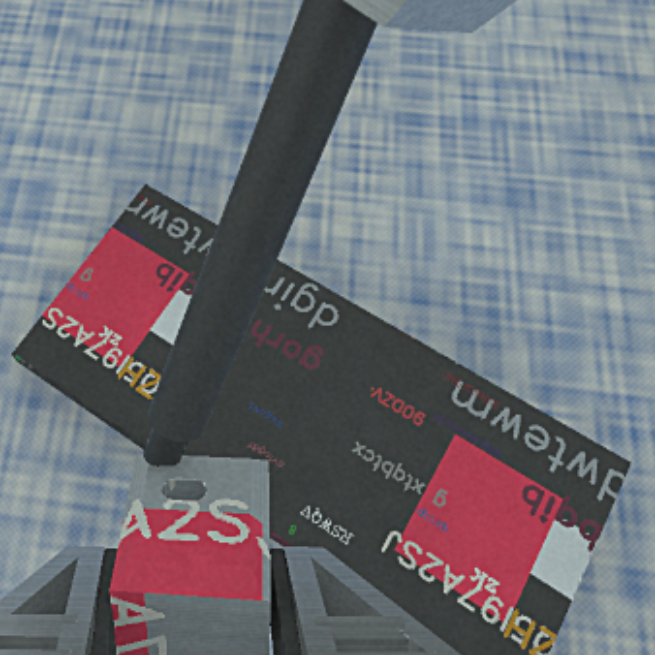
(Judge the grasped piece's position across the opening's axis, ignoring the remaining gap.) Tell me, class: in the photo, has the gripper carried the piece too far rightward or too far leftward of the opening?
It has carried it too far leftward.
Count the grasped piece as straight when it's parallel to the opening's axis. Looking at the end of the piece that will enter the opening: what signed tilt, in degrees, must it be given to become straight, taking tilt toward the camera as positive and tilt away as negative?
8°
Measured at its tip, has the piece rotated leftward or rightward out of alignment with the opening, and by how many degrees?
Leftward, 17°
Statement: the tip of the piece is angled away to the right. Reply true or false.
false
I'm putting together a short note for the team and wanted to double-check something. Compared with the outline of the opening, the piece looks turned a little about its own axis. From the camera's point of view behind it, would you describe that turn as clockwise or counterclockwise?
Counterclockwise
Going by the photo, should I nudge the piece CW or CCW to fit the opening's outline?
Nudge it 20° CW.
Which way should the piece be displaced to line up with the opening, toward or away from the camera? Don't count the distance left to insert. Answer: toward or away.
toward
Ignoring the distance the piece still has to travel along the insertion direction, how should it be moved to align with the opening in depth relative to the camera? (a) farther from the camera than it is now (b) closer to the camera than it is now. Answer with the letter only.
b
